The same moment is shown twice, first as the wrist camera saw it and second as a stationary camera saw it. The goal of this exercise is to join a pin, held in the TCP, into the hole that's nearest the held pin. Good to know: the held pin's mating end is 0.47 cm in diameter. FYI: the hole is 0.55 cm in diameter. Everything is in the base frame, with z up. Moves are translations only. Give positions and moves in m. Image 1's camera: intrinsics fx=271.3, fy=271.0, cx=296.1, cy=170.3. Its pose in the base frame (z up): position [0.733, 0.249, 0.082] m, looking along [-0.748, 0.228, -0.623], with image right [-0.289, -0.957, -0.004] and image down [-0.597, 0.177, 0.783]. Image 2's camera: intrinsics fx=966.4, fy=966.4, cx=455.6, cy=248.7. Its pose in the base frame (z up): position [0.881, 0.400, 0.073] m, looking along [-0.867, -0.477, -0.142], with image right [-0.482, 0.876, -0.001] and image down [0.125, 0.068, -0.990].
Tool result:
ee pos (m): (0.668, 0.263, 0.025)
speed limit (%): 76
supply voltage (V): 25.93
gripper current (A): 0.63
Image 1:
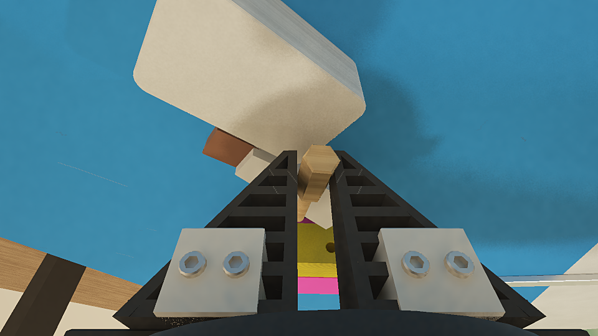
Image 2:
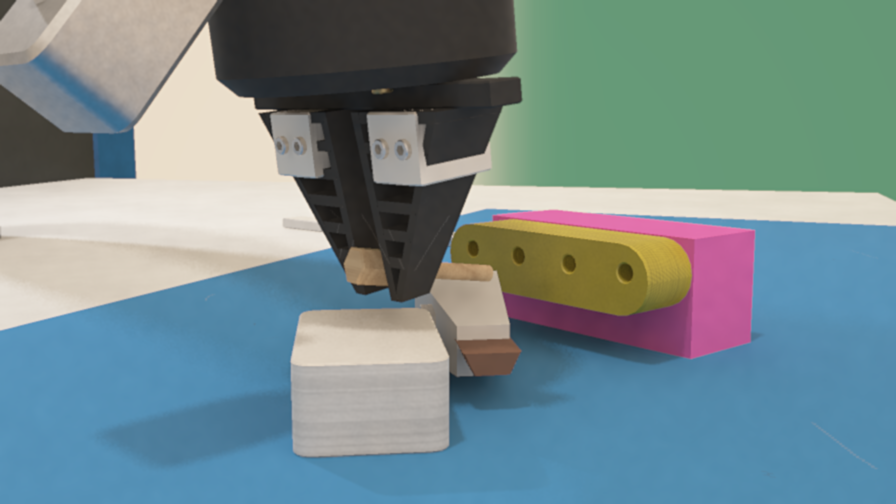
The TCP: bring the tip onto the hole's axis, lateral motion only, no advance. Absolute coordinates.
(0.669, 0.266, 0.025)
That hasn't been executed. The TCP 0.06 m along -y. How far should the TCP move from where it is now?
(0.000, -0.060, 0.000)
